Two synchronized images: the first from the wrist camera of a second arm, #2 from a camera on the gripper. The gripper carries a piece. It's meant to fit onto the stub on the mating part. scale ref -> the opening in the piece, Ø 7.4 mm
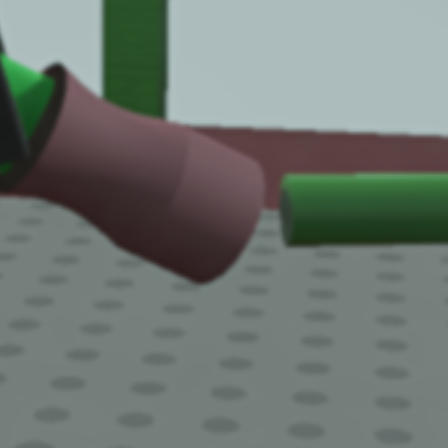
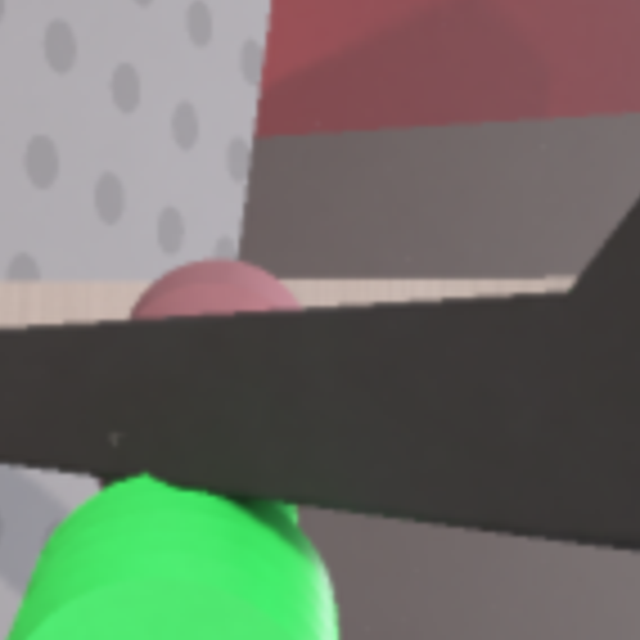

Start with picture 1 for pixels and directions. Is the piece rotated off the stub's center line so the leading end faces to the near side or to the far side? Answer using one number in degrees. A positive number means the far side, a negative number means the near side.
21
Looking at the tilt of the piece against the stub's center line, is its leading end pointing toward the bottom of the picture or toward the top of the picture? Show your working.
Leading end at [225, 222]
20 mm back along its center line: [54, 139]
If it were straight, that would be at [22, 225]
The difference has a component of 83.8 px toward the top of the picture
At about 10.44 px/mm, that's 83.8 / 10.44 = 8.0 mm
Its rear end leans asin(8.0 / 20) = 24° that way, so its leading end points toward the bottom of the picture
Final answer: Down
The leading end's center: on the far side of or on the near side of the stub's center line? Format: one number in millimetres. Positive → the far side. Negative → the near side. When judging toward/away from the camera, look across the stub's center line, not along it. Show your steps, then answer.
Picture 1: leading end at [225, 222], stub at [285, 211]
Picture 2: leading end at [217, 352], stub at [276, 378]
Let g be the gap along the axis, d the offset away from picture 1's camera, and s the offset downward in picture 1
s ≈ 1.0 mm
In picture 1 it looks 6.0 mm out along the axis: 0.98 g + 0.18 d = 6.0
In picture 2 it looks -2.0 mm across the axis (down is positive): -0.98 d + 0.21 s = -2.0
Solving: g = 5.7 mm, d = 2.3 mm
Final answer: 2.3
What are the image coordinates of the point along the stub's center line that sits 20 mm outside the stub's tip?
[82, 214]
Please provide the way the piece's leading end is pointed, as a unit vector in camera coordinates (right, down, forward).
[0.82, 0.42, 0.40]
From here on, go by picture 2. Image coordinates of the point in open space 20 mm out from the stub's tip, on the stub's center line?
[121, 384]
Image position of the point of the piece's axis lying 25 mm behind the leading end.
[203, 452]
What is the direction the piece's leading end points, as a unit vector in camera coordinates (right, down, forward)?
[0.13, -0.19, 0.97]
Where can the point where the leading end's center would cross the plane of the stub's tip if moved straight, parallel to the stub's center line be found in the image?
[257, 351]
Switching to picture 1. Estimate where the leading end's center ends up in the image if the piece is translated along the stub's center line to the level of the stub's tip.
[282, 221]
